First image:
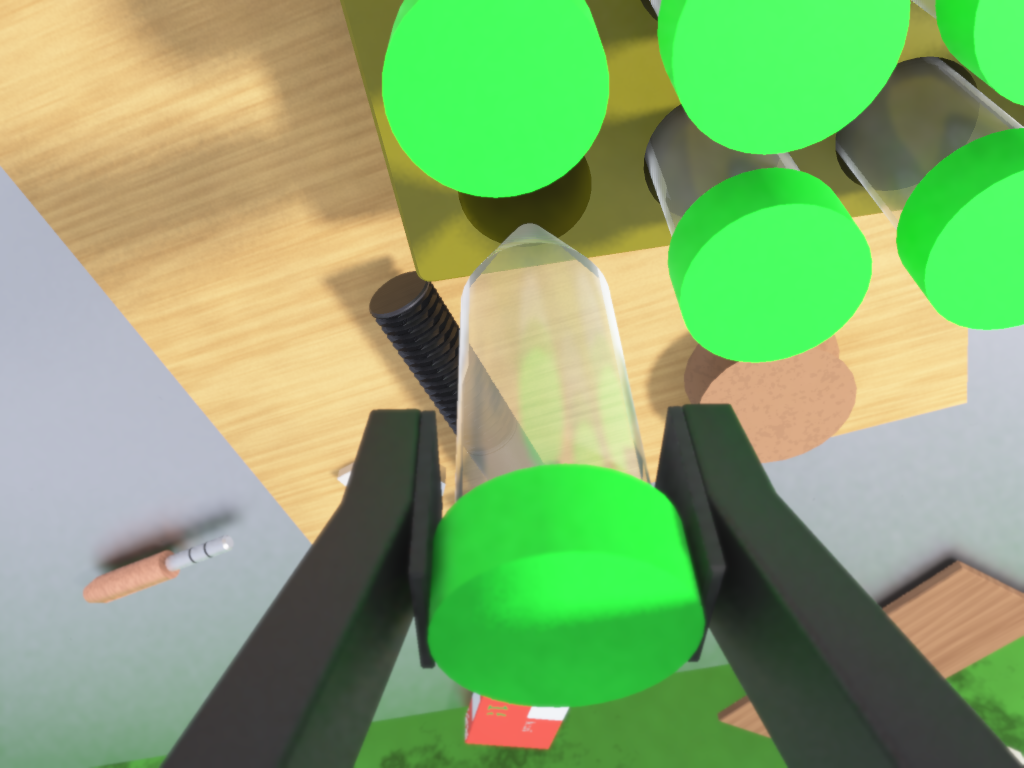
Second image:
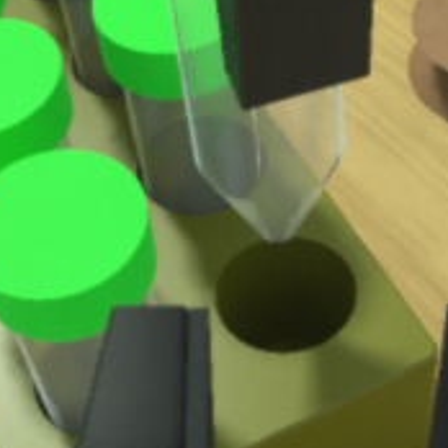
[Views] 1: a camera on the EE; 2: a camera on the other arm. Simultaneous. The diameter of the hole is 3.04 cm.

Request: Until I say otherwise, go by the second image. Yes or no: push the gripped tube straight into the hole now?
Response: Yes. It's lined up and straight, so guide it straight in.
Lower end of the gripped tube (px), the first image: [529, 238]
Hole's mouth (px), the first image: [524, 188]
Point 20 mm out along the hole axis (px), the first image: [528, 233]
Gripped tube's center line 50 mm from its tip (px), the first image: [544, 399]
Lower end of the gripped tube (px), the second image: [277, 228]
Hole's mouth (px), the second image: [285, 293]
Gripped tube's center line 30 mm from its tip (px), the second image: [267, 125]
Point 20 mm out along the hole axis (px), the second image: [280, 235]
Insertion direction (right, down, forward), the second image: [0.07, 0.59, 0.80]
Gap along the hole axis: 22.4 mm
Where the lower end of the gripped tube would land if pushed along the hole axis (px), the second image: [284, 293]
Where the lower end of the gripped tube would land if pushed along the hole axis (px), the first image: [524, 187]
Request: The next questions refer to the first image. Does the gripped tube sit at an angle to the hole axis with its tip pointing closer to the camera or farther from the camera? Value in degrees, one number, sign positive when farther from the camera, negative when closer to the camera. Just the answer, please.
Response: 0
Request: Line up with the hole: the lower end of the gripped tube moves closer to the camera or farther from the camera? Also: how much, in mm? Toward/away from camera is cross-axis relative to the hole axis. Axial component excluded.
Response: Farther, 0.3 mm
